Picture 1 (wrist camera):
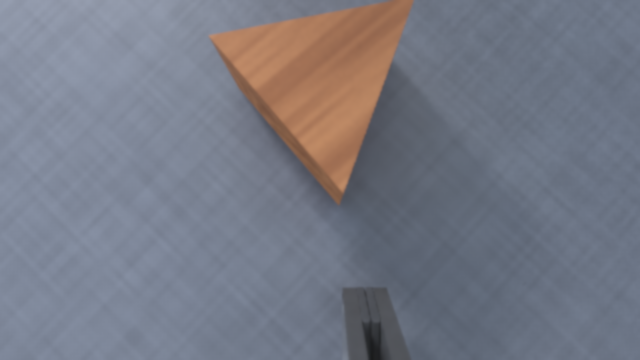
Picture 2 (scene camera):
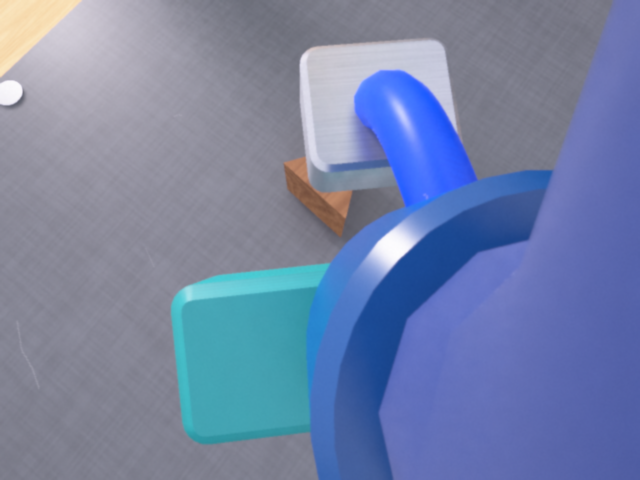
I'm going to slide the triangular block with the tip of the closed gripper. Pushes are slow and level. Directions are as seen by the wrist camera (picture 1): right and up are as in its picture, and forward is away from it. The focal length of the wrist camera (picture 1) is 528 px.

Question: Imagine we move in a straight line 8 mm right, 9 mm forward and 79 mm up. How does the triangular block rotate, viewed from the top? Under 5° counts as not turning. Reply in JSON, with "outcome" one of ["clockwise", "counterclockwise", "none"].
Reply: {"outcome": "counterclockwise"}

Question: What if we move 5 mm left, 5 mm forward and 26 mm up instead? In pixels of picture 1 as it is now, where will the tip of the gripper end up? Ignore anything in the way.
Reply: (343, 221)
